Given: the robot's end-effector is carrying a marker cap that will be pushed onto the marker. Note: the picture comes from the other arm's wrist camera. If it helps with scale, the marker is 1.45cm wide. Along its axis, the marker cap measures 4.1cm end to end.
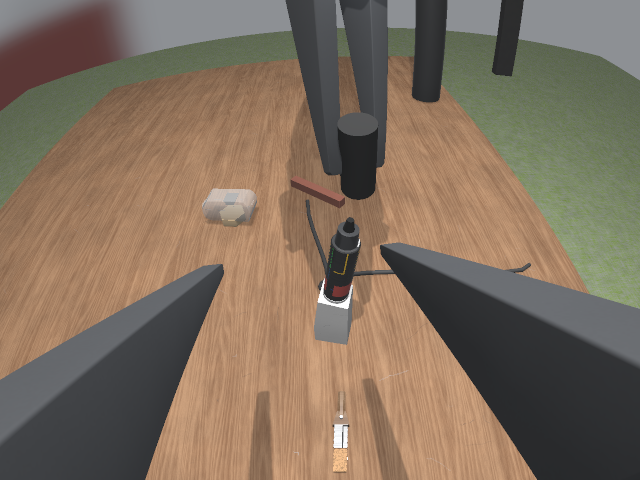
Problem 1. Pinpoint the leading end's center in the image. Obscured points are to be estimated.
(358, 187)
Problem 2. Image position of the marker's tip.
(350, 219)
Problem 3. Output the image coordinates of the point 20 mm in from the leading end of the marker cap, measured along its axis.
(358, 158)
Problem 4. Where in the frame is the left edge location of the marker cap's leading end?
(341, 185)
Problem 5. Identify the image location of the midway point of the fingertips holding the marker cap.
(356, 170)
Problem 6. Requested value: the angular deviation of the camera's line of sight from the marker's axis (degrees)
48
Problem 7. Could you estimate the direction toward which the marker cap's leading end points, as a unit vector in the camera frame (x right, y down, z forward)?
[0.08, 0.58, 0.81]
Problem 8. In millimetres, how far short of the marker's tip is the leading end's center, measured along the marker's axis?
26 mm
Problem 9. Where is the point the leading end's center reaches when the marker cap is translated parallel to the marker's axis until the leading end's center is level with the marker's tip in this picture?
(351, 222)
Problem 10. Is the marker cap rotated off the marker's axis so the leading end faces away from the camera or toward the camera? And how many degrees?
10° away
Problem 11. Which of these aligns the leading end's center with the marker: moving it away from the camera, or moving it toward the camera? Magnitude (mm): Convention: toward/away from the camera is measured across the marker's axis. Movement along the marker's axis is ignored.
2 mm away
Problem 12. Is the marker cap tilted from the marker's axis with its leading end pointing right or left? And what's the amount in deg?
8° right
